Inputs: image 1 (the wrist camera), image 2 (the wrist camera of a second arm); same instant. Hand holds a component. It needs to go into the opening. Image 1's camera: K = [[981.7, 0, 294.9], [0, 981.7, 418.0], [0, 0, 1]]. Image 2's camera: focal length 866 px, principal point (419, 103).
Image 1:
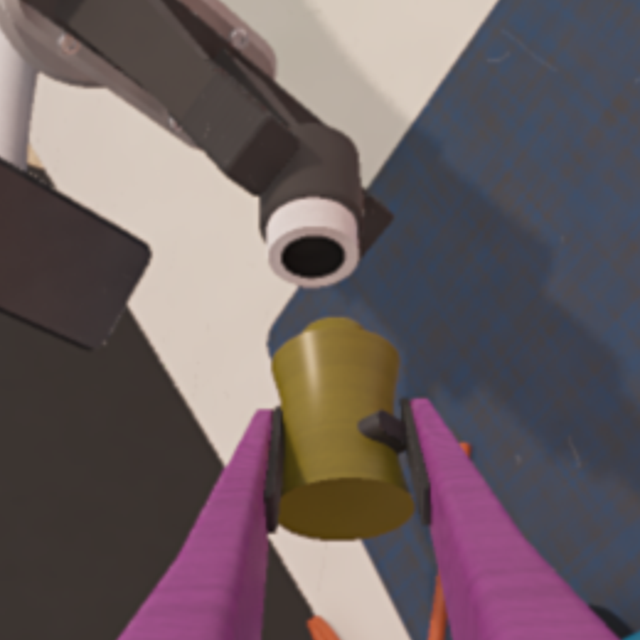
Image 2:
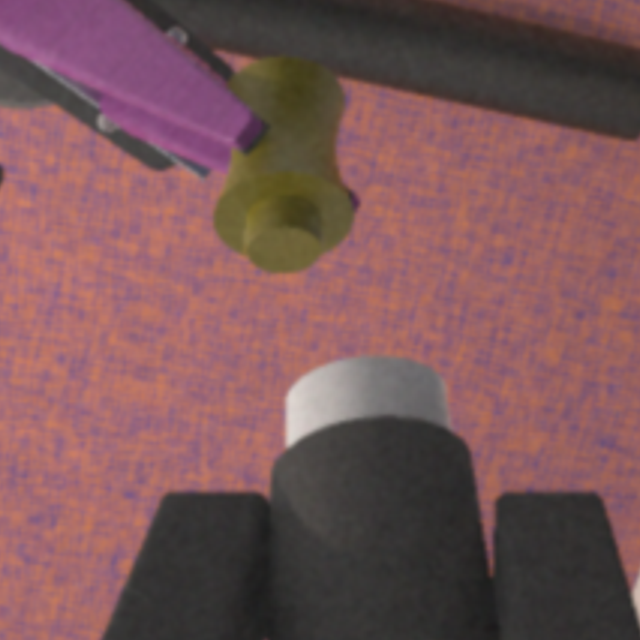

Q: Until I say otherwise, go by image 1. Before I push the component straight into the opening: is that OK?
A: Not yet. Shift the component 2.7 mm left and 13.5 mm to the far side. Then slide it straight in.
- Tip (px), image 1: (333, 337)
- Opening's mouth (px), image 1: (313, 257)
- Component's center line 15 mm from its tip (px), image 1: (338, 423)
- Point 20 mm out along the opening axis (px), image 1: (316, 350)
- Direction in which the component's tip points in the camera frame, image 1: [-0.02, -0.85, 0.53]
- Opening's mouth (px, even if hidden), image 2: (366, 399)
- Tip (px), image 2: (284, 251)
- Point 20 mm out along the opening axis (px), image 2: (354, 240)
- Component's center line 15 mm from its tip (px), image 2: (284, 167)
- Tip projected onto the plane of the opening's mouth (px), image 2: (284, 457)
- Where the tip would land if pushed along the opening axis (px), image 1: (326, 201)
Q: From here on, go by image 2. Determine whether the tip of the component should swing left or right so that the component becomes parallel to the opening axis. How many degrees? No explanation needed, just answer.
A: 0.1° right
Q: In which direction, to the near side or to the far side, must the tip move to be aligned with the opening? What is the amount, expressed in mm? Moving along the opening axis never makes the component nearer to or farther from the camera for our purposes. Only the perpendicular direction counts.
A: 10.7 mm to the near side
